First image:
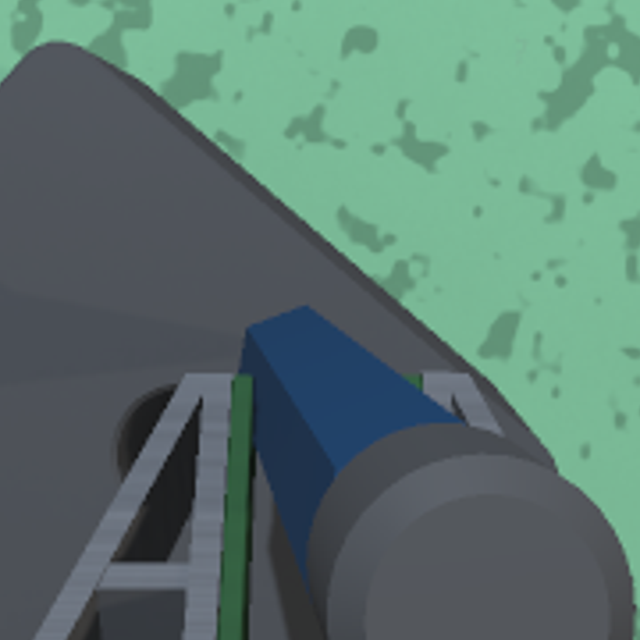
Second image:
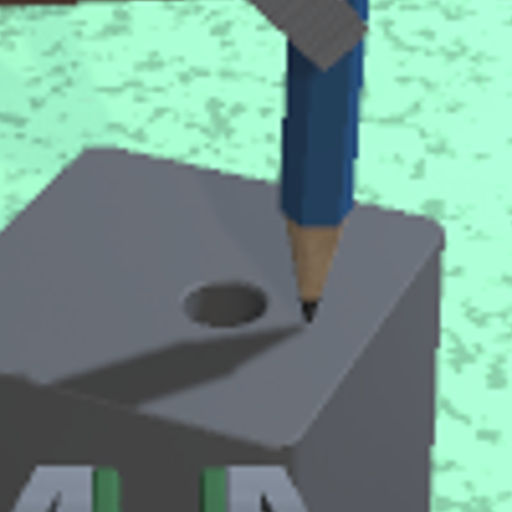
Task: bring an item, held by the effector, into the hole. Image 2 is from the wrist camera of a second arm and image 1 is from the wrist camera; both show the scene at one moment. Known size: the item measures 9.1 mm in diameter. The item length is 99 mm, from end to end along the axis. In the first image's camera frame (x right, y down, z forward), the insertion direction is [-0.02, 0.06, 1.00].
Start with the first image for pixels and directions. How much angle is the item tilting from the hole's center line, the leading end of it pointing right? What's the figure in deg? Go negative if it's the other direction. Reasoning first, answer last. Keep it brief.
Leading end at (280, 349)
50 mm back along its center line: (336, 421)
If it were straight, that would be at (257, 429)
The difference has a component of 78.3 px right
At about 18.52 px/mm, that's 78.3 / 18.52 = 4.2 mm
Its back end leans asin(4.2 / 50) = 5° that way, so its leading end points left
Answer: -5
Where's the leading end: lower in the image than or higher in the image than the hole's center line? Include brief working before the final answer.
Leading end at (280, 349), hole at (182, 455)
Gap along the axis ≈ 0.7 mm
Pushed straight in, it lands at (281, 348)
Its miss has a component of 106.8 px toward the top of the picture
Scale that way ≈ 12.55 px/mm
Offset = 106.8 / 12.55 = 8.5 mm
Answer: higher
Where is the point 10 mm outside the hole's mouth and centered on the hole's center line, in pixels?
(171, 474)
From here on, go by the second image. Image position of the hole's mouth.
(223, 302)
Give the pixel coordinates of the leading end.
(308, 320)
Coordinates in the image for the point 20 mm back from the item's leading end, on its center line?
(317, 186)
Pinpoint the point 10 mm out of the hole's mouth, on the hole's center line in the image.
(223, 233)
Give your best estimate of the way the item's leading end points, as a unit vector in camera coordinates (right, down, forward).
[-0.03, 0.85, 0.53]
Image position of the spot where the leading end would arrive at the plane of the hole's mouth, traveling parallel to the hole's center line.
(308, 325)
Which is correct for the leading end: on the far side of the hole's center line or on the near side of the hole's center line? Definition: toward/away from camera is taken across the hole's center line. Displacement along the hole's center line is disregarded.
near side
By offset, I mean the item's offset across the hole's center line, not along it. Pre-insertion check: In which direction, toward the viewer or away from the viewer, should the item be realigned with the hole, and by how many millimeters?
Away from the viewer, 5.0 mm
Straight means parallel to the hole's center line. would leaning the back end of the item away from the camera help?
yes
